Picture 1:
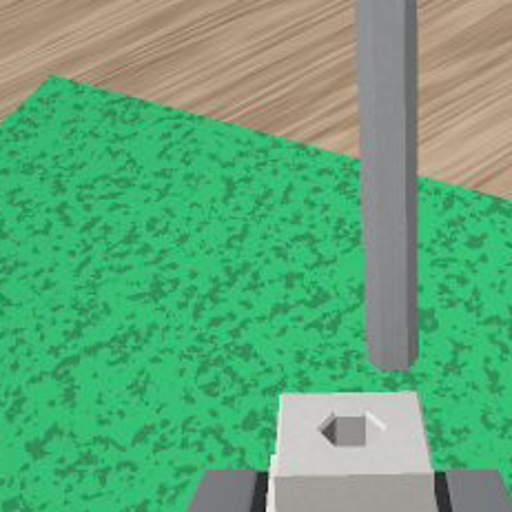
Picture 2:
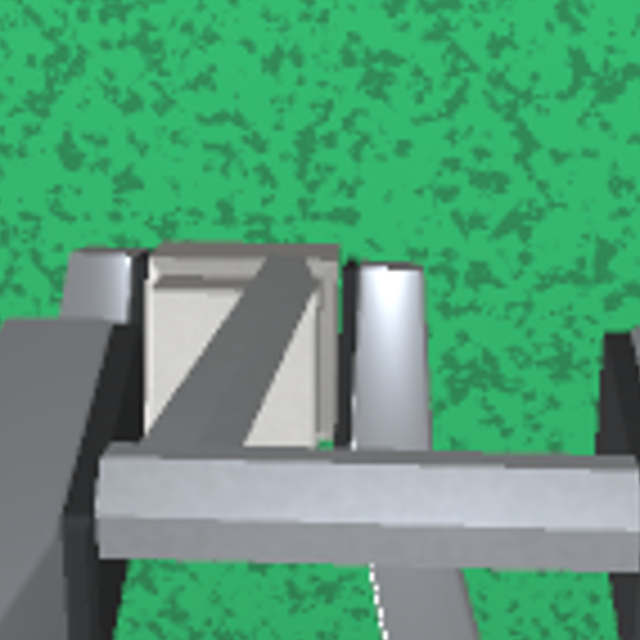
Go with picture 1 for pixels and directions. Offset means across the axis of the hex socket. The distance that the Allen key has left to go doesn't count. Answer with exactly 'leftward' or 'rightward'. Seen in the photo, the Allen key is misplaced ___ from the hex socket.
rightward

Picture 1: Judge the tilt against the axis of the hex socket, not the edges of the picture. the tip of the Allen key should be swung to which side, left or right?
left

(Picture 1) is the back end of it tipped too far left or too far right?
left

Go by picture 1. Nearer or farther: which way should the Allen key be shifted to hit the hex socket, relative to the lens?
Nearer

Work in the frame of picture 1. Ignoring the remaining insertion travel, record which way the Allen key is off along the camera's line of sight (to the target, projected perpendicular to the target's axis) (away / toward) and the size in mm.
Away, 9.3 mm

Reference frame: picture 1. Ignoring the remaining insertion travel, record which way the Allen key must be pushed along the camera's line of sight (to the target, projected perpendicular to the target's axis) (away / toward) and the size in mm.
Toward, 9.3 mm
